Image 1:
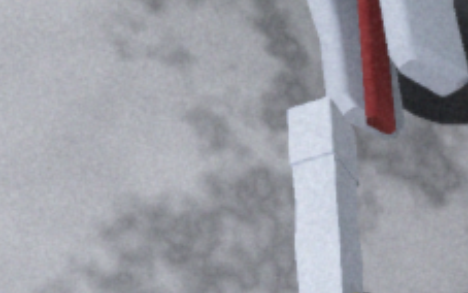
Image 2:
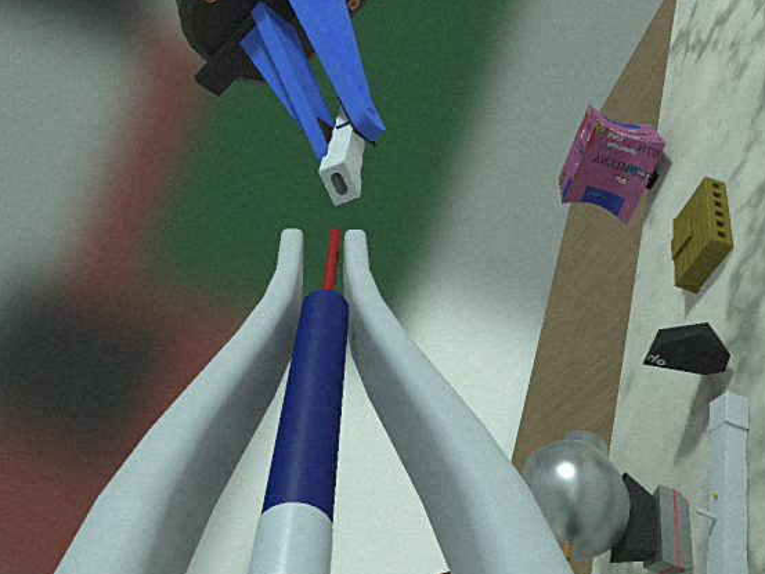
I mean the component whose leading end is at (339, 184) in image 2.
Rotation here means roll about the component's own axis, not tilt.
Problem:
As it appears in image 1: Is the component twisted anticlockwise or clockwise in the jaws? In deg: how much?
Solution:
22° anticlockwise
